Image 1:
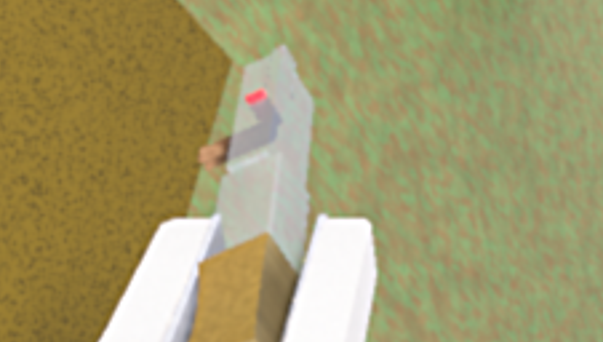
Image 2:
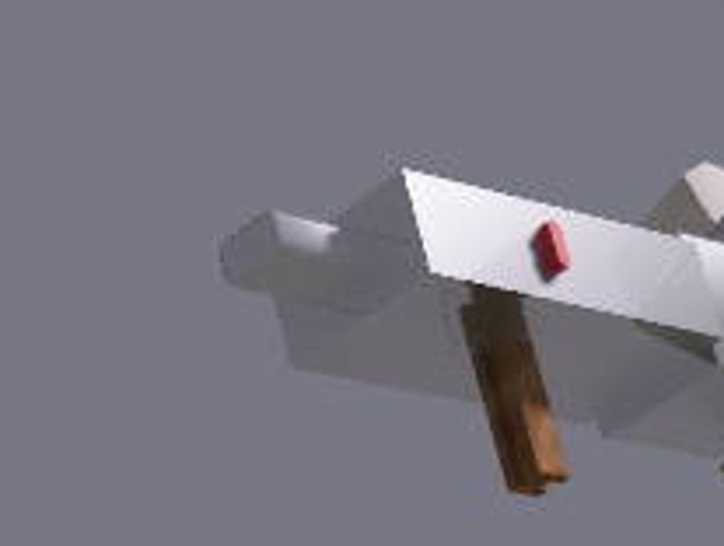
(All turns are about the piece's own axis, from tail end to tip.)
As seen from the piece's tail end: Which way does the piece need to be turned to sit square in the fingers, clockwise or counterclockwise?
clockwise
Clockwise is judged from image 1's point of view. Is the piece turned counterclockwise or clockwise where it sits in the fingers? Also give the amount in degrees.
21 deg counterclockwise
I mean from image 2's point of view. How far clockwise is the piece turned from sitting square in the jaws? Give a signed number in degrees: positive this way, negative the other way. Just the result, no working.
21
